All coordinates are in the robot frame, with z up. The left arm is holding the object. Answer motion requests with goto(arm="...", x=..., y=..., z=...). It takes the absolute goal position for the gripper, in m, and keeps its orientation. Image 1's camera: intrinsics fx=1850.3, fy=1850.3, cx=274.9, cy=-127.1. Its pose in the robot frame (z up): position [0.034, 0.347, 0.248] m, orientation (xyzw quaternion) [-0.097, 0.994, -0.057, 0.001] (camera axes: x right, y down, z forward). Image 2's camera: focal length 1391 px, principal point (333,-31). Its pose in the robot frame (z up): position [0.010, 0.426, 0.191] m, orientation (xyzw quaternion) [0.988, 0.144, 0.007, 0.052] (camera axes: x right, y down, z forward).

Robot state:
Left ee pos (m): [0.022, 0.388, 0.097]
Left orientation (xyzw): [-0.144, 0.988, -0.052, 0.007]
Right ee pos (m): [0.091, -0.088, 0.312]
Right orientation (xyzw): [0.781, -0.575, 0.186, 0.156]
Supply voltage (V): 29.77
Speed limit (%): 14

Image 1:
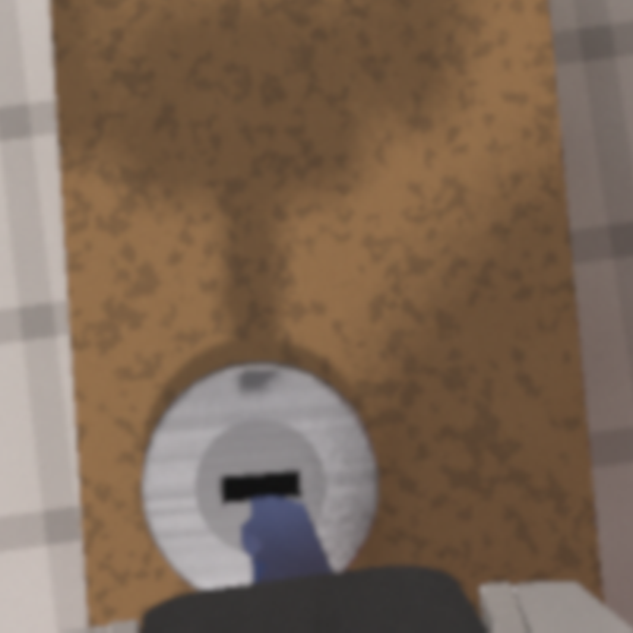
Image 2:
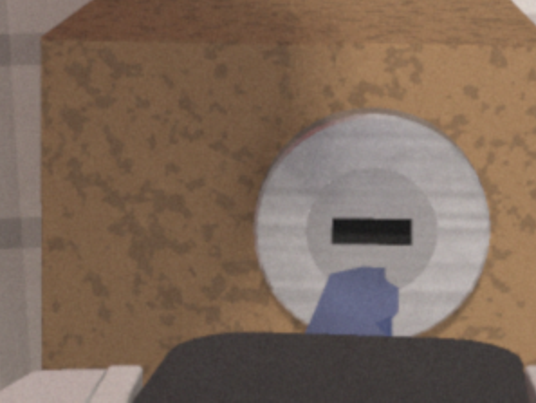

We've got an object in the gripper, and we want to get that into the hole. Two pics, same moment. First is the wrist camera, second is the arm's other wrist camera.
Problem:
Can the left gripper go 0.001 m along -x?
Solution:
goto(arm="left", x=0.021, y=0.388, z=0.097)

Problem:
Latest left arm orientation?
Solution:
[-0.144, 0.988, -0.052, 0.007]

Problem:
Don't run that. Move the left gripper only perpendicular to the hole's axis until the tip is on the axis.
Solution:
goto(arm="left", x=0.022, y=0.389, z=0.097)
